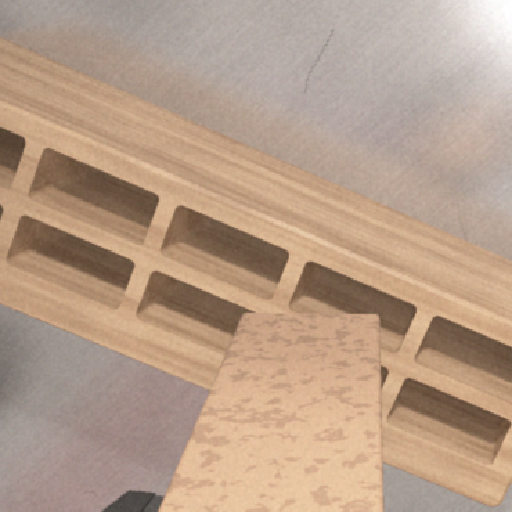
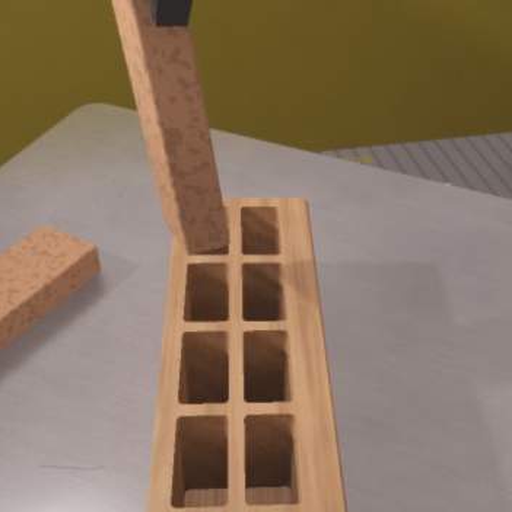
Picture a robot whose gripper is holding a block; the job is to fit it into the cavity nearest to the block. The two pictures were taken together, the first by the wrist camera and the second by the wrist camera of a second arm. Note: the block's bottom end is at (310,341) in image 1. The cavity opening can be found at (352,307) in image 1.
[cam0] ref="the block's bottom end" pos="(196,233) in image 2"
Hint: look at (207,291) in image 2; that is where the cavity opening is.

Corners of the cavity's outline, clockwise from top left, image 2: (187,262), (229,262), (229,321), (182,322)

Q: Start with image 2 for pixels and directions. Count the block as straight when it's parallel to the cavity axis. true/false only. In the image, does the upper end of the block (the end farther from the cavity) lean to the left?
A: true

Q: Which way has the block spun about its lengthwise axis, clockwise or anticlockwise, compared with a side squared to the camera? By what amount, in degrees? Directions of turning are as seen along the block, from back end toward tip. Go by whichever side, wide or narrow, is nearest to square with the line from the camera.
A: 11 degrees anticlockwise
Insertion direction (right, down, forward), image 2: [-0.05, 0.71, 0.71]
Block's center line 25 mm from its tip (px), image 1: (301,391)

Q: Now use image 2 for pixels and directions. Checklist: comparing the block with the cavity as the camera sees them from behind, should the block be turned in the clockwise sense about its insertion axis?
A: Yes

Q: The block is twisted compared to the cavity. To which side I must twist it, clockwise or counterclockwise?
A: Clockwise

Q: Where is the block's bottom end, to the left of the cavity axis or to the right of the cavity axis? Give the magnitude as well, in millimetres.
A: 2.3 mm left

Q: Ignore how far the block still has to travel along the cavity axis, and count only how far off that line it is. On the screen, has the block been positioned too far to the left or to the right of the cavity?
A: It has been positioned too far to the left.
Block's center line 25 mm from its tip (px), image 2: (179,154)
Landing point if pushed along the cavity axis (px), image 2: (200,297)

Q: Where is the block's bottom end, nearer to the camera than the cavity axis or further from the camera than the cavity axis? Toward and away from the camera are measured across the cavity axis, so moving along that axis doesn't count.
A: Nearer

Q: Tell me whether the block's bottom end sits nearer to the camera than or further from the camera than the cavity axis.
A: Nearer

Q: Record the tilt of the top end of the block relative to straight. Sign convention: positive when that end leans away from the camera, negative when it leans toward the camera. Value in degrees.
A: 12°

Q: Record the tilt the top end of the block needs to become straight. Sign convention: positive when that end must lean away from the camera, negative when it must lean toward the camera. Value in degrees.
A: -12°
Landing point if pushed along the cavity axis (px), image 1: (343,295)
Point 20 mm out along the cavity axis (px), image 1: (330,342)

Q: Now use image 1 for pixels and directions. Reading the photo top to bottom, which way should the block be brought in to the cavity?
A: Toward the bottom

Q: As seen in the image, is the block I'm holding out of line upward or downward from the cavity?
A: upward
